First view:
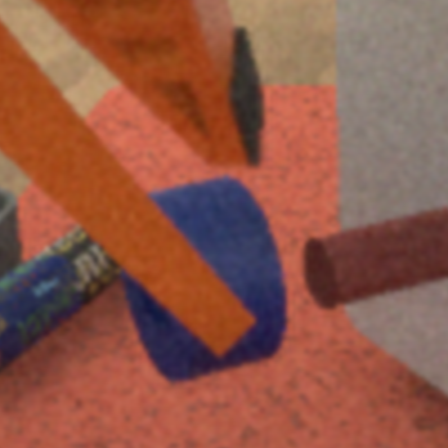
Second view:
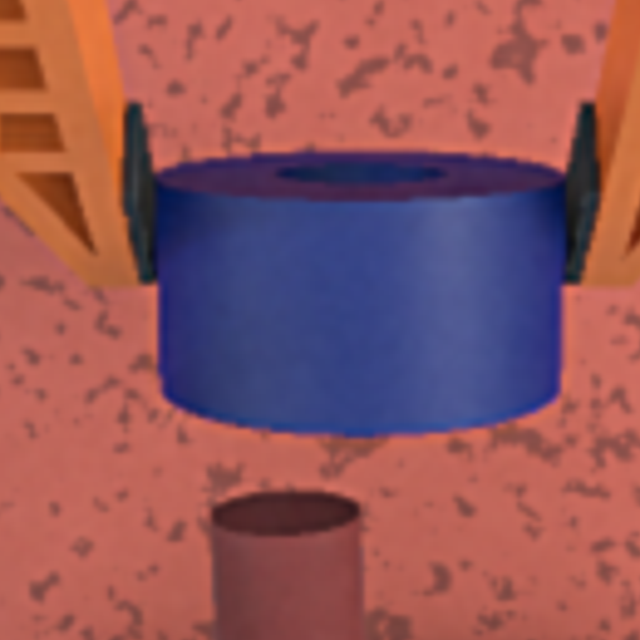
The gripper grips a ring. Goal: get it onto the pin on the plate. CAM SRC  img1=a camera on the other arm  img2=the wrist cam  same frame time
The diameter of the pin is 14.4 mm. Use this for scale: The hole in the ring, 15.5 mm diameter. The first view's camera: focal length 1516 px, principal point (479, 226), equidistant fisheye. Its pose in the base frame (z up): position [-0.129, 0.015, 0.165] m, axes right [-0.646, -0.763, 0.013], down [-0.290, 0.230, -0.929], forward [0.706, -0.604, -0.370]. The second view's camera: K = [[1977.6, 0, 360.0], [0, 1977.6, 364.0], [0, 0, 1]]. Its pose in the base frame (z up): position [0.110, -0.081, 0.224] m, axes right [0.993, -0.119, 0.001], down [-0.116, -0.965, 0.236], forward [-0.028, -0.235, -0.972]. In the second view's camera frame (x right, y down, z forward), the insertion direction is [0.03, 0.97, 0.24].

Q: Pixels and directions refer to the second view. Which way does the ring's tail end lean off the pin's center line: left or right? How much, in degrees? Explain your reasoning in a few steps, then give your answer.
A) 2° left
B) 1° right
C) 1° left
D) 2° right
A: Leading end at (360, 386)
10 mm back along its center line: (360, 279)
If it were straight, that would be at (357, 279)
The difference has a component of 3.1 px right
At about 11.05 px/mm, that's 3.1 / 11.05 = 0.3 mm
Its tail end leans asin(0.3 / 10) = 2° that way, so its leading end points left
Answer: D
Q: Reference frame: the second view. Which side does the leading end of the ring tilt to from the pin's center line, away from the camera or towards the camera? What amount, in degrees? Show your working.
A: If it were straight, the ring would be seen about 76° from end-on
It's seen about 77° from end-on
Its tail end leans 77 - 76 = 1° away from the camera, so its leading end points towards the camera
Answer: Towards, 1°
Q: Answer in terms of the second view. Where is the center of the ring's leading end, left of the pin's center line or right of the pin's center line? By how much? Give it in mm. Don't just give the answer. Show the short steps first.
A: Leading end at (360, 386), pin at (285, 511)
Gap along the axis ≈ 12.3 mm
Pushed straight on, it lands at (364, 514)
Its miss has a component of 78.8 px right
Scale that way ≈ 10.7 px/mm
Offset = 78.8 / 10.7 = 7.4 mm
Answer: Right, 7.4 mm
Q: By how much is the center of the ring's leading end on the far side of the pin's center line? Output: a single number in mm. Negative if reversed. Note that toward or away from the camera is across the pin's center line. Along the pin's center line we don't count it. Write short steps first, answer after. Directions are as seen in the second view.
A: The second view: leading end at (360, 386), pin at (285, 511)
The first view: leading end at (245, 267), pin at (319, 274)
Let g be the gap along the axis, d the offset away from the second view's camera, and s the offset to the right in the second view
s ≈ 7.4 mm
In the second view it looks 11.1 mm out along the axis: 0.95 g + 0.31 d - 0.01 s = 11.1
In the first view it looks -4.7 mm across the axis (down is positive): 0.91 d - 0.42 s = -4.7
Solving: g = 12.3 mm, d = -1.7 mm
Answer: -1.7
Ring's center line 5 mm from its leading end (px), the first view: (222, 273)
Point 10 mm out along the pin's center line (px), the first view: (273, 285)
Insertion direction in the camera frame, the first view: [0.82, -0.20, 0.54]
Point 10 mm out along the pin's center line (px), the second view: (281, 408)
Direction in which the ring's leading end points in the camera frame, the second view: [0.00, 0.98, 0.22]
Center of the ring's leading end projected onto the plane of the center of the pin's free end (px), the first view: (300, 254)
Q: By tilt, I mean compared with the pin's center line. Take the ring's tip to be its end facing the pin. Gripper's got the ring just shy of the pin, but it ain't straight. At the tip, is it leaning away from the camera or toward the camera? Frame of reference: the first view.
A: Toward
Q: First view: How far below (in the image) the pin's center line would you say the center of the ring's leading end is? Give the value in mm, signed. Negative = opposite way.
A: -4.7
